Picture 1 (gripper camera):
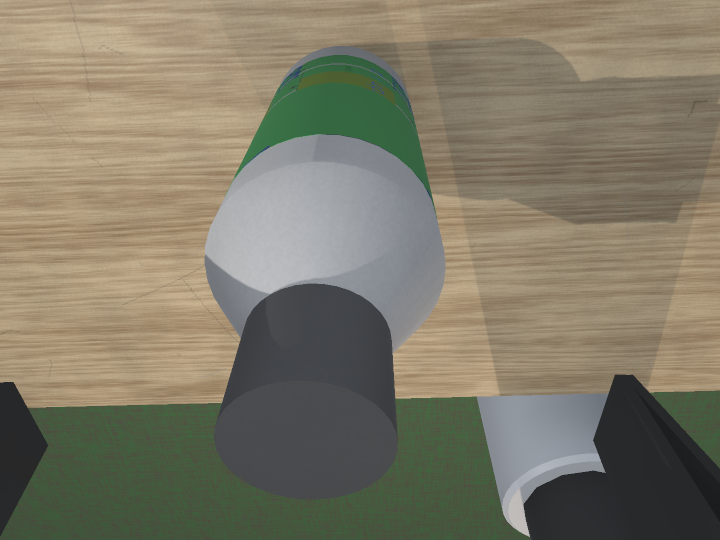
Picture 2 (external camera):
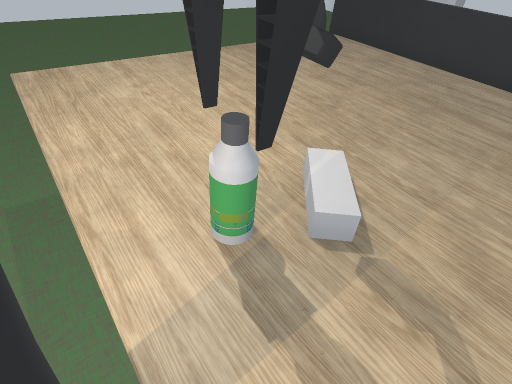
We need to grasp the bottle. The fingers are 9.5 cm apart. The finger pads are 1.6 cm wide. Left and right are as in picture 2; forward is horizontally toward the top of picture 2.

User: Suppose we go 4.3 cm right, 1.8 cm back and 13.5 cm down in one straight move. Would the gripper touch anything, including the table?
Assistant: Yes.
